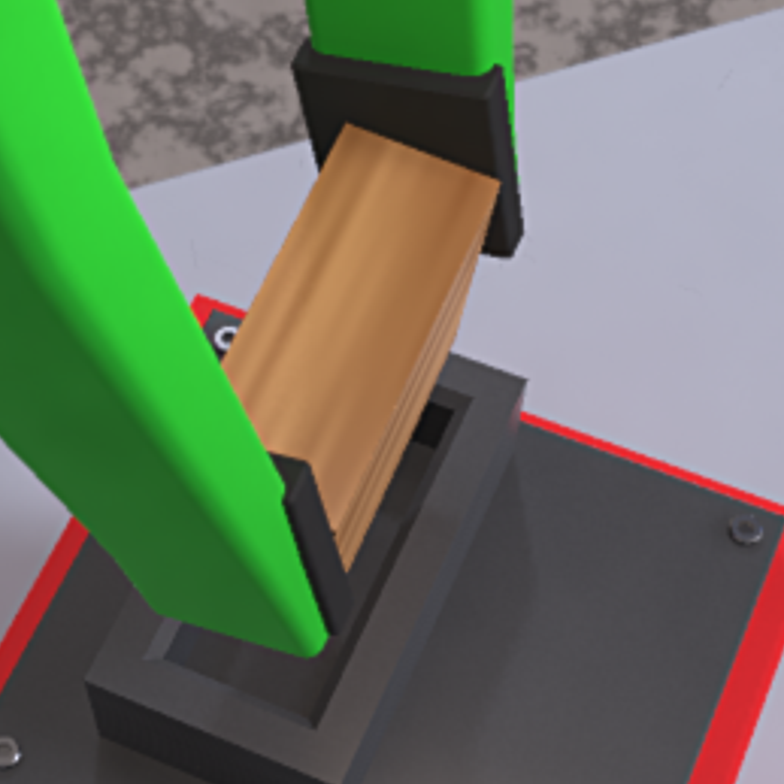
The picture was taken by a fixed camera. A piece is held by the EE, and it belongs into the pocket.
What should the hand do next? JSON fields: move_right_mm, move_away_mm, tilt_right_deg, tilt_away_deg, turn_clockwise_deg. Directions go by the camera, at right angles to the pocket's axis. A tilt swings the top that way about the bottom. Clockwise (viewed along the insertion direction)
{"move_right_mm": -0.3, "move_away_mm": -0.8, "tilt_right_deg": -5, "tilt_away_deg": 2, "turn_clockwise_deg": 1}

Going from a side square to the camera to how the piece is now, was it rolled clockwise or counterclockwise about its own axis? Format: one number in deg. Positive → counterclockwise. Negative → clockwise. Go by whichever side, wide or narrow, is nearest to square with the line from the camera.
-14

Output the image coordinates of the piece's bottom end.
(315, 461)

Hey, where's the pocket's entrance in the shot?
(313, 524)

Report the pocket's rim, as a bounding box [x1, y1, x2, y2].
[161, 353, 456, 713]

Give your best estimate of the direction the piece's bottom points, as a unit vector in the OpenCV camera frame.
[-0.02, 0.41, 0.91]

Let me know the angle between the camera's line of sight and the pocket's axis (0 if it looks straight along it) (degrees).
28°

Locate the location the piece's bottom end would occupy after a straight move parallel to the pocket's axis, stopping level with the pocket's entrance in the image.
(315, 519)

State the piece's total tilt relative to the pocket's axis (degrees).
5°
